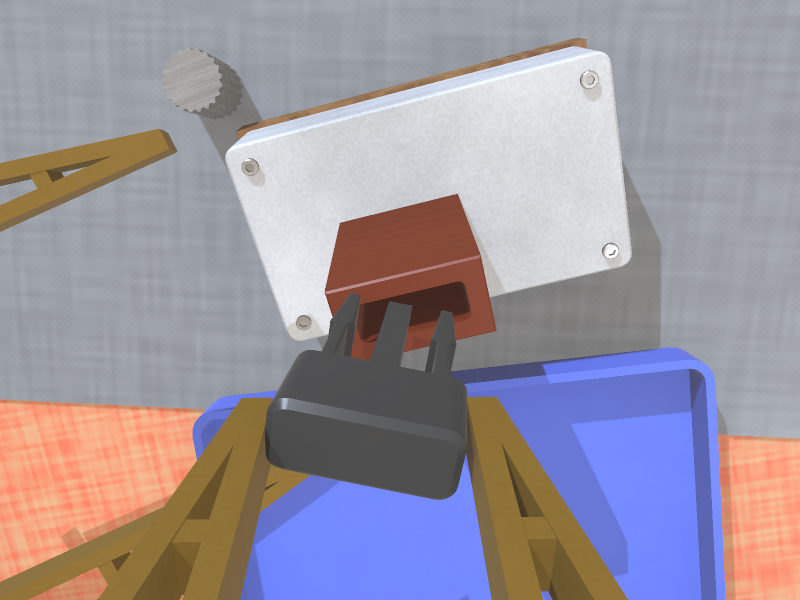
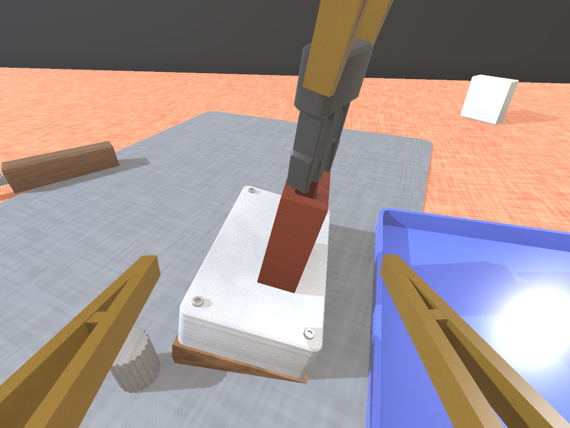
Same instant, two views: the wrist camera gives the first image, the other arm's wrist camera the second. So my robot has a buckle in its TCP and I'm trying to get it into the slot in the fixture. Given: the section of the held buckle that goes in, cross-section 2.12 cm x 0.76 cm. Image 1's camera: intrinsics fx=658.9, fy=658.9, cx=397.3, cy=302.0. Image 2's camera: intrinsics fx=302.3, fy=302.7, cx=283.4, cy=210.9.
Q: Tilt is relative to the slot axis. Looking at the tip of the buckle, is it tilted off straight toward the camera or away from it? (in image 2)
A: Away

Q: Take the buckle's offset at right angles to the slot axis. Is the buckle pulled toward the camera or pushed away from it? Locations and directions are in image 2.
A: pulled

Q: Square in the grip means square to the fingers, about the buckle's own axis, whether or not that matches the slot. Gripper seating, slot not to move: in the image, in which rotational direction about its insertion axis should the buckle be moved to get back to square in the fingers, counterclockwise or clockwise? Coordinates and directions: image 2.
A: Counterclockwise

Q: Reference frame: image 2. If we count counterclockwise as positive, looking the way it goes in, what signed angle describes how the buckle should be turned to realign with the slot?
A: 23°

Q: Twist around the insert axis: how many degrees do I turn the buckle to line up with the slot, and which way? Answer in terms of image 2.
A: 23°, counterclockwise

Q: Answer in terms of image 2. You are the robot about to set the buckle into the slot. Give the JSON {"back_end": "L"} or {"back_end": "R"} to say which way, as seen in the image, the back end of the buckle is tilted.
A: {"back_end": "L"}
